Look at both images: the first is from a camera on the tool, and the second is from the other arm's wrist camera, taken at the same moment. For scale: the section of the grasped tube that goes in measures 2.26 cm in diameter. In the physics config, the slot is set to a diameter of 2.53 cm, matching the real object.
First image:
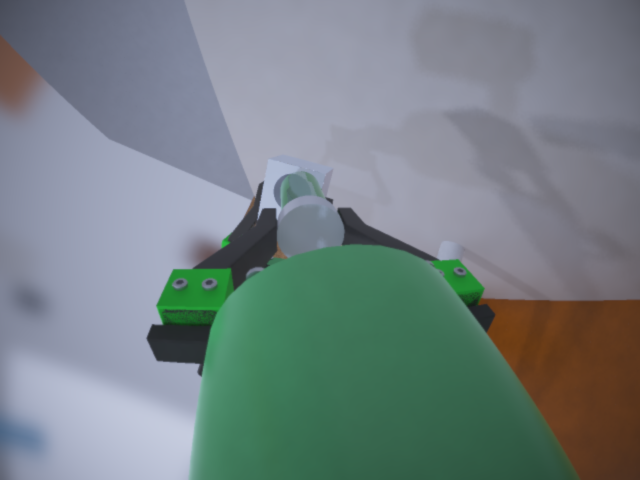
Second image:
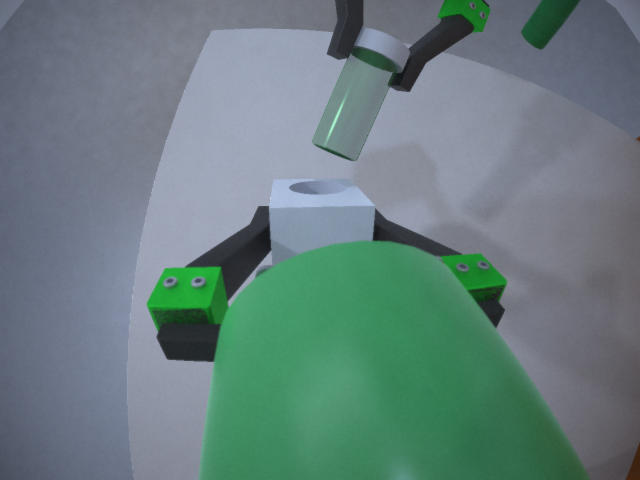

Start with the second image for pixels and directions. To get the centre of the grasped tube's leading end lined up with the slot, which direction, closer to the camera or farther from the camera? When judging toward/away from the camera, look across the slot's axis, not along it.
Closer
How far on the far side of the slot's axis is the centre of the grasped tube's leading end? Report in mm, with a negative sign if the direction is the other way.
8.9
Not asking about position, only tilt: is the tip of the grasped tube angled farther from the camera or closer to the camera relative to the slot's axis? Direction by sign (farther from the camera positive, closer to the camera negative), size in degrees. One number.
-1
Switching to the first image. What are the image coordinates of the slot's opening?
(292, 193)
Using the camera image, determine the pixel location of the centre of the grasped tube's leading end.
(300, 189)
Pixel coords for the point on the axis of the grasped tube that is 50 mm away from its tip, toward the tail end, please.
(309, 227)
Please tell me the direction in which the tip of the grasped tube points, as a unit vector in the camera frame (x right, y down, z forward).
[-0.13, -0.45, 0.88]
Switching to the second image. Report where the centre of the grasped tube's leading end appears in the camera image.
(333, 152)
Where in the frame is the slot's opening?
(317, 187)
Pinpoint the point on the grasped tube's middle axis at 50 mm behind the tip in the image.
(376, 55)
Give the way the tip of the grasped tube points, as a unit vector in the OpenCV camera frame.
[-0.38, 0.86, 0.35]
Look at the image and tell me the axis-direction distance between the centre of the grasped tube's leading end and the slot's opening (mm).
14.5 mm
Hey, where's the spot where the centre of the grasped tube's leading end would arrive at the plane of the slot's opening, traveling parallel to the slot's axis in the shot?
(333, 182)
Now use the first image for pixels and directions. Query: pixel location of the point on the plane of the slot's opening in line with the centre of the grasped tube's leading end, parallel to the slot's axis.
(306, 185)
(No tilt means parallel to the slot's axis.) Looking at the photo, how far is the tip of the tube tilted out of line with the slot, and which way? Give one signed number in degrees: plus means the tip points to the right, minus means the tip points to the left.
-21°
